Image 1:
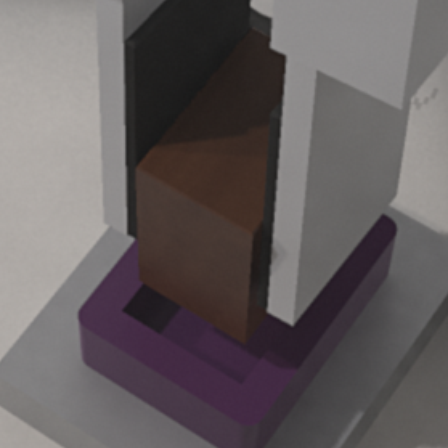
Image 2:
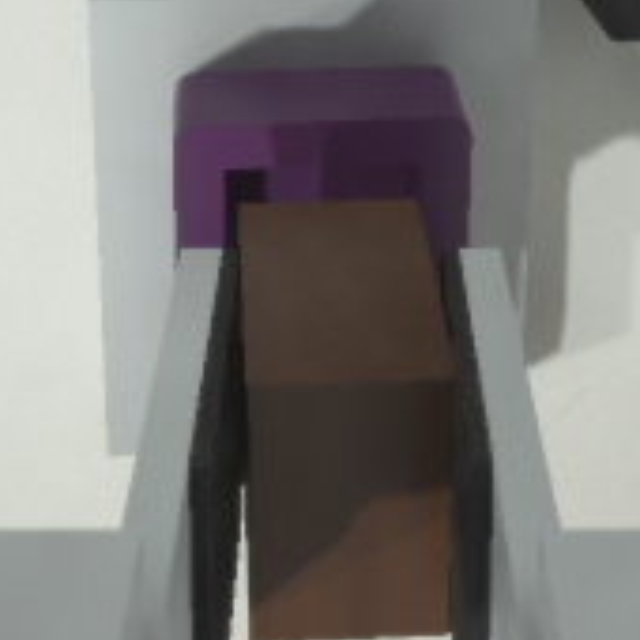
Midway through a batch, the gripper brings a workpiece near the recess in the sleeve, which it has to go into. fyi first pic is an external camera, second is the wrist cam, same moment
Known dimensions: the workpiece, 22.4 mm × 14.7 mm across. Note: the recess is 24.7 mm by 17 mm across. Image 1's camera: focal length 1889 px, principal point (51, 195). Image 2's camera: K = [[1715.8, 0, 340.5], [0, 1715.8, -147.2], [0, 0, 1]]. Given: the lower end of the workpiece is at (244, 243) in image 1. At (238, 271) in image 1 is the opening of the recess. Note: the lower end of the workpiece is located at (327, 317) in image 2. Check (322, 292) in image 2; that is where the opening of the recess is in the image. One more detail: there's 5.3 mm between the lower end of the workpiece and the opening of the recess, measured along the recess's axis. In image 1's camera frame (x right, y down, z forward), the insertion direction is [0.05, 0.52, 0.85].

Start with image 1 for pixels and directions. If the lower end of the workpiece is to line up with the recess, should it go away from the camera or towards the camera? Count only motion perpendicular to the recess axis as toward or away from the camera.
Towards
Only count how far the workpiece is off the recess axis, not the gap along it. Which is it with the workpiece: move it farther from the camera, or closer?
Move it closer to the camera, 0.8 mm.
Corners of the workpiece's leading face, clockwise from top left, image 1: (244, 147), (348, 206), (244, 345), (138, 281)
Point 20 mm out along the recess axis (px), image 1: (244, 183)
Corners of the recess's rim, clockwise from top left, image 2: (223, 169), (421, 162), (416, 407), (228, 415)
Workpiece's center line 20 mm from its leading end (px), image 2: (345, 471)
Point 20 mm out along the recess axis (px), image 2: (340, 435)
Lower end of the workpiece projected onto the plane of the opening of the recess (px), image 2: (322, 282)
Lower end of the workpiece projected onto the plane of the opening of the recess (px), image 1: (243, 265)
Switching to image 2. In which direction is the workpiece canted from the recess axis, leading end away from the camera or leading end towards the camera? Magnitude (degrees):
0°
